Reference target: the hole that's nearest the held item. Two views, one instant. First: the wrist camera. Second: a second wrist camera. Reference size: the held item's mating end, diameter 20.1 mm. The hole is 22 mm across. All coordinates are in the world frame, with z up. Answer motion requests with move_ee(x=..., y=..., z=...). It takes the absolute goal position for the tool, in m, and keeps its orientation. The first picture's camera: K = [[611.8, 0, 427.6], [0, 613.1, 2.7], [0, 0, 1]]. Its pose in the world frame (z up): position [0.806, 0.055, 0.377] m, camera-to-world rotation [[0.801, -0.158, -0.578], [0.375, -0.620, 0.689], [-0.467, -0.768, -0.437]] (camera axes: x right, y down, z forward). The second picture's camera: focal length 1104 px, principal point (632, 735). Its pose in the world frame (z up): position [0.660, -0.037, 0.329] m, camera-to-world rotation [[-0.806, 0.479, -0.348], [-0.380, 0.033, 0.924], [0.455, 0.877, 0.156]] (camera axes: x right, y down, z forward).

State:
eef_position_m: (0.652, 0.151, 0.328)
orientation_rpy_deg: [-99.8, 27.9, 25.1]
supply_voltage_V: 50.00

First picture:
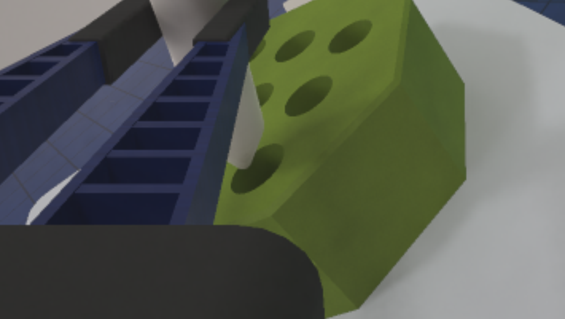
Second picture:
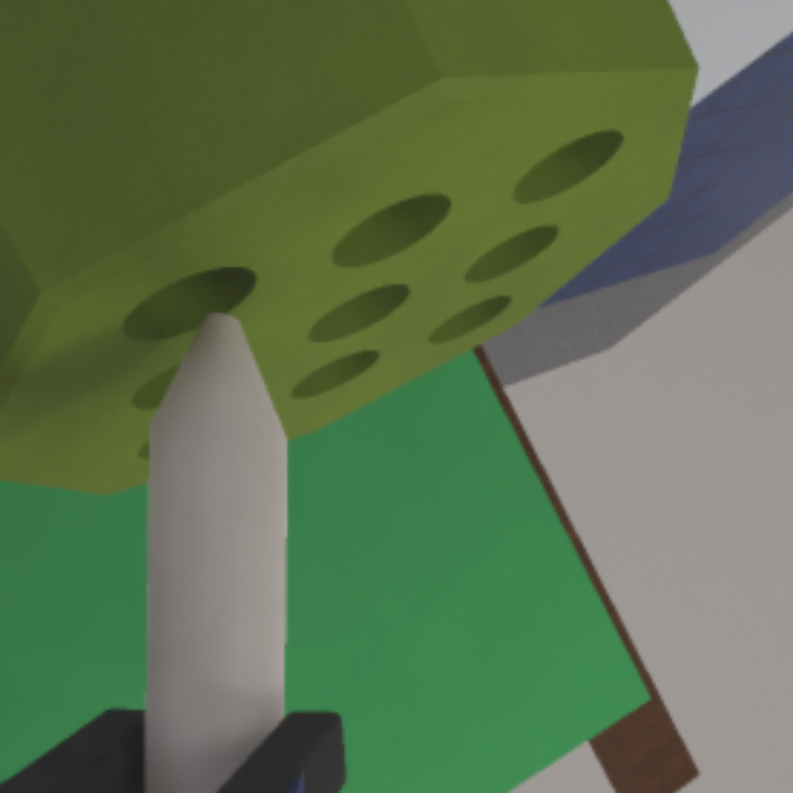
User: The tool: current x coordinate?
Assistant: 0.652
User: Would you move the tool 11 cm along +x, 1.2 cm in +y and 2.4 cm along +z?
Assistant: move_ee(x=0.762, y=0.163, z=0.352)
